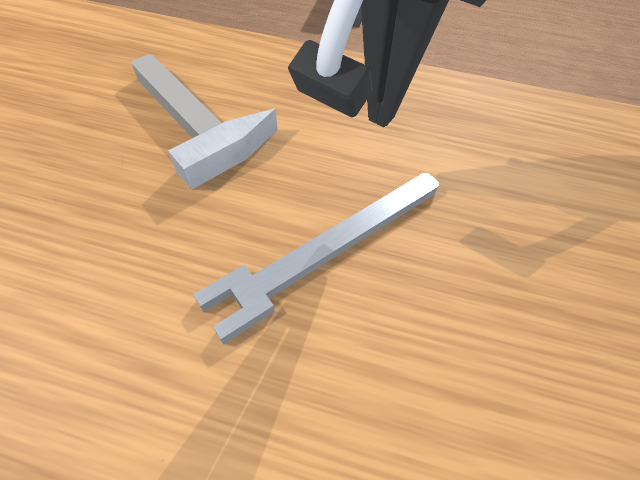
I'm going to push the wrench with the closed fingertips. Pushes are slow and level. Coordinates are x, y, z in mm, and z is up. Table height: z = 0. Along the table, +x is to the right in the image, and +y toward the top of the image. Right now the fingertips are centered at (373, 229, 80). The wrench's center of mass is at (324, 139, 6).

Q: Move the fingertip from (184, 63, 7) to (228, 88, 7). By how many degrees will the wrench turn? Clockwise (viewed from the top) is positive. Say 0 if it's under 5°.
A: 0
